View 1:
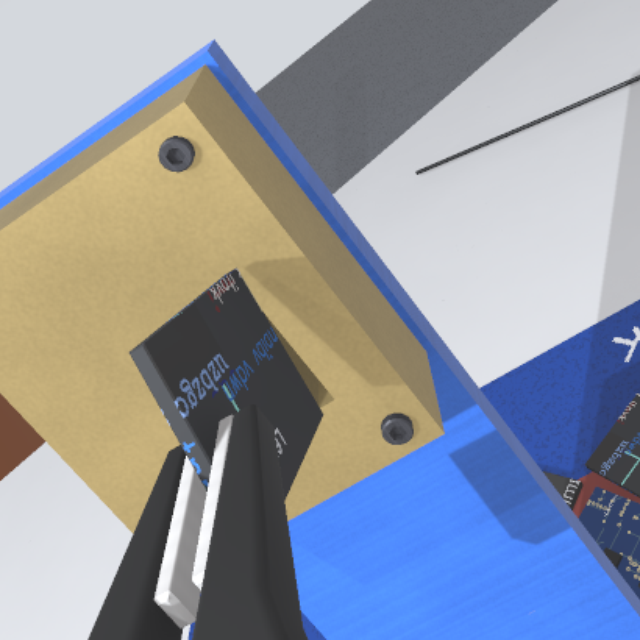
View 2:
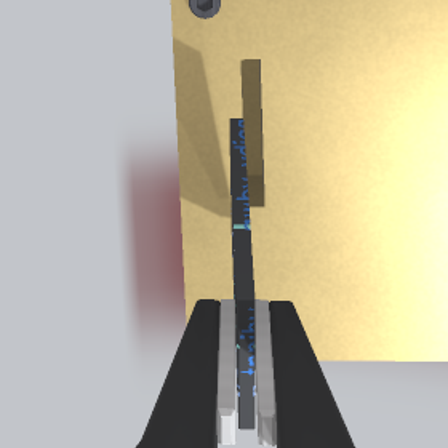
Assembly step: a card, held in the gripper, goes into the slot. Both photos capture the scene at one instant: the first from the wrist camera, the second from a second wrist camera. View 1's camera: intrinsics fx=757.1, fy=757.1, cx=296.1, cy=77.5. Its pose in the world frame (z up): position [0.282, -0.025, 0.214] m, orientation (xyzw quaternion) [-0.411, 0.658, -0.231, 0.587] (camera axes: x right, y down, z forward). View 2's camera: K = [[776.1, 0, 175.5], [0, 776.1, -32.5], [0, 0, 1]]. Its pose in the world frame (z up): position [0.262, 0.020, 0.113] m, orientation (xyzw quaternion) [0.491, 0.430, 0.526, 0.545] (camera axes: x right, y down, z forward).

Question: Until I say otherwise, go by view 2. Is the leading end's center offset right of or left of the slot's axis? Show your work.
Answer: Leading end at [237, 178], slot at [253, 134]
Gap along the axis ≈ 6.5 mm
Pushed straight in, it lands at [237, 162]
Its miss has a component of 16.6 px left
Scale that way ≈ 6.16 px/mm
Offset = 16.6 / 6.16 = 2.7 mm
Answer: left
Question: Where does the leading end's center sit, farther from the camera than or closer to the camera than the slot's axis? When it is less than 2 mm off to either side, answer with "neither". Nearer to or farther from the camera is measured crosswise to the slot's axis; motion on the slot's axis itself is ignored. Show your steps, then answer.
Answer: View 2: leading end at [237, 178], slot at [253, 134]
View 1: leading end at [274, 342], slot at [280, 347]
Let g be the gap along the axis, d the offset away from view 2's camera, and s the offset to the right in view 2
s ≈ -2.7 mm
In view 2 it looks 6.7 mm out along the axis: 0.35 g + 0.93 d + 0.03 s = 6.7
In view 1 it looks -0.6 mm out along the axis: 0.58 g - 0.63 d + 0.52 s = -0.6
Solving: g = 6.6 mm, d = 4.8 mm
Answer: farther
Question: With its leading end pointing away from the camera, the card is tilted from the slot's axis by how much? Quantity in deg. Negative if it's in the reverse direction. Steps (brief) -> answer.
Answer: Leading end at [237, 178]
30 mm back along its center line: [245, 353]
If it were straight, that would be at [237, 286]
The difference has a component of 75.5 px farther from the camera
At about 7.73 px/mm, that's 75.5 / 7.73 = 9.8 mm
Its tail end leans asin(9.8 / 30) = 19° that way, so its leading end points closer to the camera
Answer: -19
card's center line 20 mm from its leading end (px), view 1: [230, 401]
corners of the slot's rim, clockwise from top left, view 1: [223, 294], [240, 283], [334, 399], [318, 409]
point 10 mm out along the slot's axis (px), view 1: [276, 390]
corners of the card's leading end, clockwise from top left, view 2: [229, 117], [243, 117], [244, 234], [231, 235]
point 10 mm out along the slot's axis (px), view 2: [254, 158]
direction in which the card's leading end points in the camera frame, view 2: [0.04, -0.46, 0.89]
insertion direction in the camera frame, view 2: [0.08, -0.15, 0.99]
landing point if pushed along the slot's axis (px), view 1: [276, 317]
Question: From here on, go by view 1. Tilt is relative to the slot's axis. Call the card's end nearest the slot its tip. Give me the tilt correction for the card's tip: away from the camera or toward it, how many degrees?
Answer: Toward the camera, 14°
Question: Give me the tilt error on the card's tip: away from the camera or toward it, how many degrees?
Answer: Away from the camera, 14°
